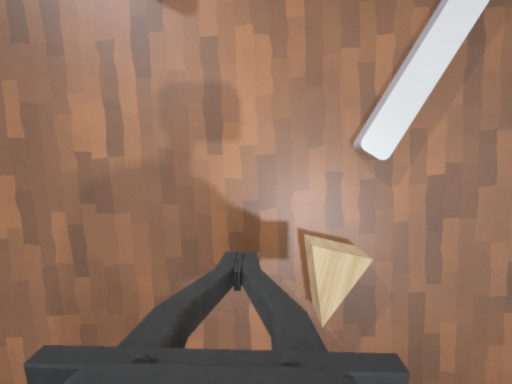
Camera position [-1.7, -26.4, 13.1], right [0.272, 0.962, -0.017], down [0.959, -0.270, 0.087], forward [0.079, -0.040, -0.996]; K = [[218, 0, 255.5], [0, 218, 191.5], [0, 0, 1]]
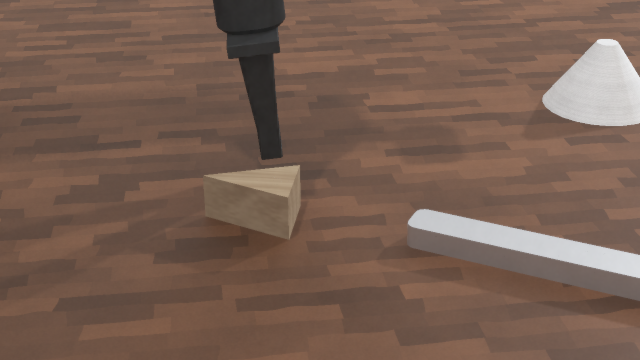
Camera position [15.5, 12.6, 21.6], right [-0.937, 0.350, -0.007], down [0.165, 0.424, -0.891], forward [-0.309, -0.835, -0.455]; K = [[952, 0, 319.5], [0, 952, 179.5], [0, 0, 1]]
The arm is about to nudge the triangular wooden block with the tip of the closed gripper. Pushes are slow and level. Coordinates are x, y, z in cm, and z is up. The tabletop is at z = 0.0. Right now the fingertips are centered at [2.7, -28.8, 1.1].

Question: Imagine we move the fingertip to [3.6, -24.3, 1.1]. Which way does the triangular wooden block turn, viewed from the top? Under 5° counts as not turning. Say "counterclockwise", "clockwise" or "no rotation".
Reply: clockwise

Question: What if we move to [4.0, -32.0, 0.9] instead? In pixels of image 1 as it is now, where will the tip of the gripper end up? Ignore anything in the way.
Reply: [194, 293]

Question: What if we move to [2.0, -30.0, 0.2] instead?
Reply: [219, 247]

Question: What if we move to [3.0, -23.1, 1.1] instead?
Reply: [340, 238]
